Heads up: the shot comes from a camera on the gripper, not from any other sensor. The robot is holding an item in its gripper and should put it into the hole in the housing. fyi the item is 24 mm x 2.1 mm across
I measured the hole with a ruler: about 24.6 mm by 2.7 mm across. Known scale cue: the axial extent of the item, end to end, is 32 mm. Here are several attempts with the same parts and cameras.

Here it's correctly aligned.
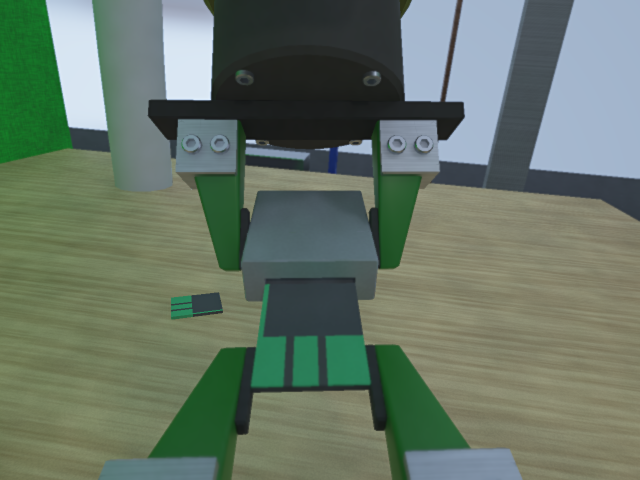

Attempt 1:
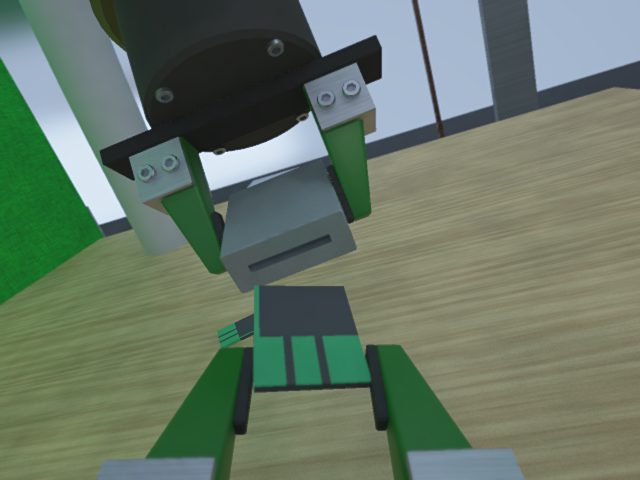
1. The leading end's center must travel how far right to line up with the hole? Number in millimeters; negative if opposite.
-1.4

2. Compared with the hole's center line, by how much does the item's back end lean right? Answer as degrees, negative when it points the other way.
0

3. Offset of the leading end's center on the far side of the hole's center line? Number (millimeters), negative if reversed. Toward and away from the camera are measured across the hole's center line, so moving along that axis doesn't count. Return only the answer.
5.6

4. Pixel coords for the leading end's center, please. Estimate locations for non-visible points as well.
[299, 288]

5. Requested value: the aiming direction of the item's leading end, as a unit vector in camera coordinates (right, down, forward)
[-0.15, -0.53, 0.84]

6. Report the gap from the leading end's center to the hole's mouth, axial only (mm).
9.1

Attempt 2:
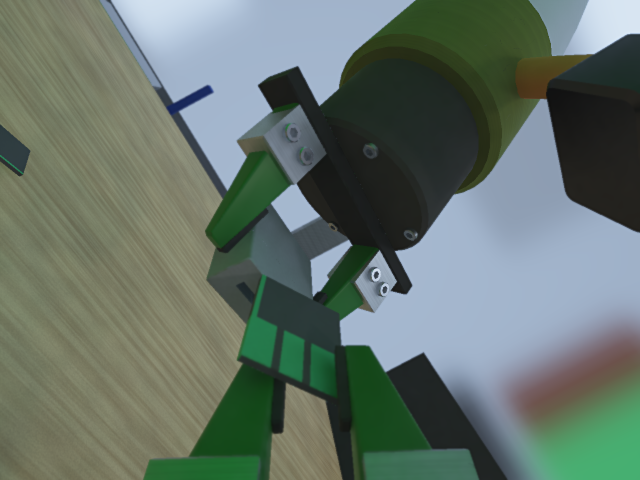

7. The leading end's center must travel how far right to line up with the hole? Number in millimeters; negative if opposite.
-9.7

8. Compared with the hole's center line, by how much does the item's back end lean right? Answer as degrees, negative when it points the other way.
-4

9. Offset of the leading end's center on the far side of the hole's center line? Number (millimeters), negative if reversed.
-8.3

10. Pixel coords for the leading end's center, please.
[299, 296]

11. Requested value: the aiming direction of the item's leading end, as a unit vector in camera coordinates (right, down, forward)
[-0.02, -0.41, 0.91]

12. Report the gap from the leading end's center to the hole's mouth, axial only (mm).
2.3
